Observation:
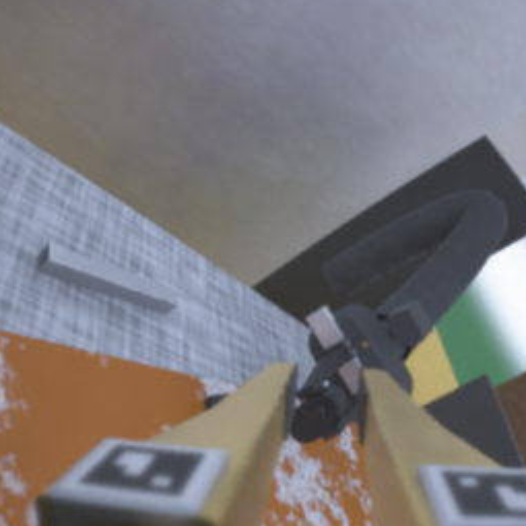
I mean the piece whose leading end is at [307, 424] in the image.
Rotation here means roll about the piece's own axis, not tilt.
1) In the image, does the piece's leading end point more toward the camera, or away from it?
toward
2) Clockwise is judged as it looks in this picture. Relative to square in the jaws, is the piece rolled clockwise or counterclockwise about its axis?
counterclockwise
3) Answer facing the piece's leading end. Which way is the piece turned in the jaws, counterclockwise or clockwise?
counterclockwise
